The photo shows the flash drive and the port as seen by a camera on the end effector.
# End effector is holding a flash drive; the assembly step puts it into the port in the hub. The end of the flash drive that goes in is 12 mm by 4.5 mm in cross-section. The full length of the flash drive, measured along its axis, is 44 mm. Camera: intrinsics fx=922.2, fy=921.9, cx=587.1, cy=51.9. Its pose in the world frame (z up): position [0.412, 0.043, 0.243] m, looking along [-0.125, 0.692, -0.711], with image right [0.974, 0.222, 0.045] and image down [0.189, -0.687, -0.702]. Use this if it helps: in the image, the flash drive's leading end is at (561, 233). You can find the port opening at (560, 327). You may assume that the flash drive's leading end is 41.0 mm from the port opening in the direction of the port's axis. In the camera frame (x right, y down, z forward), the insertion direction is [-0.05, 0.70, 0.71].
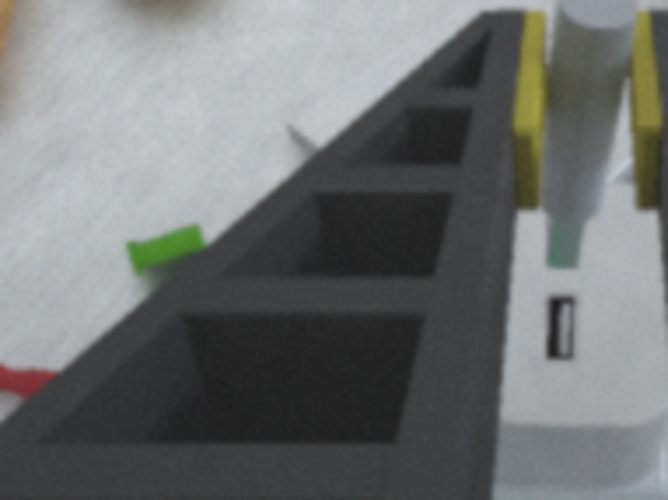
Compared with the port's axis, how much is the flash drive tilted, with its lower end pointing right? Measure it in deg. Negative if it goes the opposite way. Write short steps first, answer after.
Lower end at (561, 233)
30 mm back along its center line: (585, 75)
If it were straight, that would be at (568, 87)
The difference has a component of 16.2 px right
At about 8.59 px/mm, that's 16.2 / 8.59 = 1.9 mm
Its tail end leans asin(1.9 / 30) = 4° that way, so its lower end points left
So: -4

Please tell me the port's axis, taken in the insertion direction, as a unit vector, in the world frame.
[0.00, 0.00, -1.00]

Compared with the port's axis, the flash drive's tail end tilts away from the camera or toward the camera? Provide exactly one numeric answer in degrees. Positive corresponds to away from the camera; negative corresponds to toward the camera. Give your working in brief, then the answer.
Lower end at (561, 233)
30 mm back along its center line: (585, 75)
If it were straight, that would be at (568, 87)
The difference has a component of 13.8 px away from the camera
At about 6.31 px/mm, that's 13.8 / 6.31 = 2.2 mm
Its tail end leans asin(2.2 / 30) = 4° that way, so its lower end points toward the camera
So: 4

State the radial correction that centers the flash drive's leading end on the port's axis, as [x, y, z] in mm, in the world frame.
[-1.1, 7.7, 0.0]

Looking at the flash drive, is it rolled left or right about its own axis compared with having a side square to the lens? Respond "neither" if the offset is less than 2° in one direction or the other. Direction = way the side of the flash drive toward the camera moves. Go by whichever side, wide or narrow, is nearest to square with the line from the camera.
right

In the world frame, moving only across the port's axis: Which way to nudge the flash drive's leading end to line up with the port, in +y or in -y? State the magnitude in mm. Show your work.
Move right ≈ 0.5 mm, along [0.98, 0.20, 0.00]
Move away from the camera ≈ 7.8 mm, along [-0.20, 0.98, 0.00]
y: 0.5 × 0.2 + 7.8 × 0.98 = 7.7 mm
So: +y, 7.7 mm

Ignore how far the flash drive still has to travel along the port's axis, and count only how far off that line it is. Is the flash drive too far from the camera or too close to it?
Too close to the camera, by 7.8 mm.

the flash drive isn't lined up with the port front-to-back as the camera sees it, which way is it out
forward, toward the camera

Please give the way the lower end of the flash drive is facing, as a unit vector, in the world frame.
[-0.05, -0.08, -1.00]

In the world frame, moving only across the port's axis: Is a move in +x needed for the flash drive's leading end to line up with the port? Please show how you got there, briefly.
Move right ≈ 0.5 mm, along [0.98, 0.20, 0.00]
Move away from the camera ≈ 7.8 mm, along [-0.20, 0.98, 0.00]
x: 0.5 × 0.98 + 7.8 × -0.2 = -1.1 mm
So: no

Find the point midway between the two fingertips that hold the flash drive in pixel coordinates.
(587, 47)

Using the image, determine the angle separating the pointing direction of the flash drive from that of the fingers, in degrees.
79°

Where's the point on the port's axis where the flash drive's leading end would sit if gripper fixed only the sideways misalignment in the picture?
(567, 188)

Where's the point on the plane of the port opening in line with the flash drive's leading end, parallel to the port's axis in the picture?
(555, 368)
